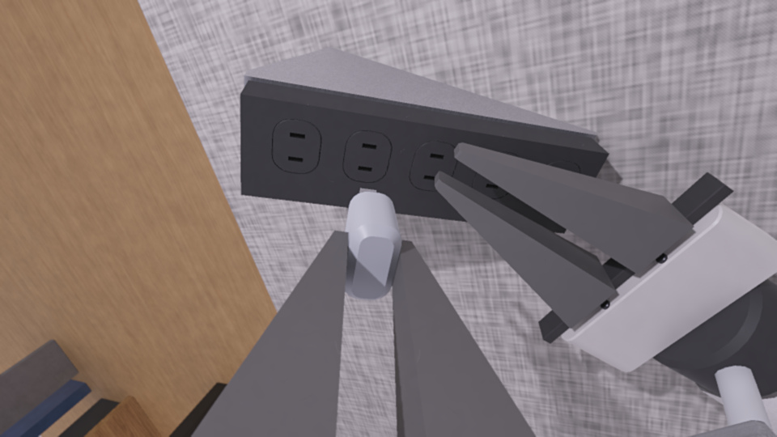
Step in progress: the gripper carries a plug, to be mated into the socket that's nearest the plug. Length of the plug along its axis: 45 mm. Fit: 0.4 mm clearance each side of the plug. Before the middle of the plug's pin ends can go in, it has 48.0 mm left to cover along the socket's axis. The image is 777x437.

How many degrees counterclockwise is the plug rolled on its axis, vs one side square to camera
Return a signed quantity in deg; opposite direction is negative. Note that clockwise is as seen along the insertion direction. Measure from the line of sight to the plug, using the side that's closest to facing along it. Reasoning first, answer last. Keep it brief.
Across its leading end, its midline runs from (357, 203) to (373, 205)
Square to the camera, that would run from (357, 205) to (373, 204)
So it's rolled about 15° clockwise
So: -15
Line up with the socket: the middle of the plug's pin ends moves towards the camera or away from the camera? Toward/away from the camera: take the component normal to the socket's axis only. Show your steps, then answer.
Leading end at (365, 204), socket at (367, 157)
Gap along the axis ≈ 48.0 mm
Pushed straight in, it lands at (361, 150)
Its miss has a component of 7.5 px towards the camera
Scale that way ≈ 1.82 px/mm
Offset = 7.5 / 1.82 = 4.1 mm
So: away
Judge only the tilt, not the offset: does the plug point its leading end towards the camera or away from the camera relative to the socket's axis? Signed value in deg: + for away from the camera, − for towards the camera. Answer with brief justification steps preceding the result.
Leading end at (365, 204)
30 mm back along its center line: (369, 244)
If it were straight, that would be at (368, 254)
The difference has a component of 9.3 px towards the camera
At about 2.26 px/mm, that's 9.3 / 2.26 = 4.1 mm
Its rear end leans asin(4.1 / 30) = 8° that way, so its leading end points away from the camera
So: 8
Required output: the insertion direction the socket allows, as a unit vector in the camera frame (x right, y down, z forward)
[-0.08, -0.59, 0.80]
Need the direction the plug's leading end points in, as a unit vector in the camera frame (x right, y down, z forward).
[-0.09, -0.47, 0.88]
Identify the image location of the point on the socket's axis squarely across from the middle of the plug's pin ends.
(371, 212)
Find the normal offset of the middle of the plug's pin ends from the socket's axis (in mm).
4.8 mm
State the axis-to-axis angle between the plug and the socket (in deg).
8 deg
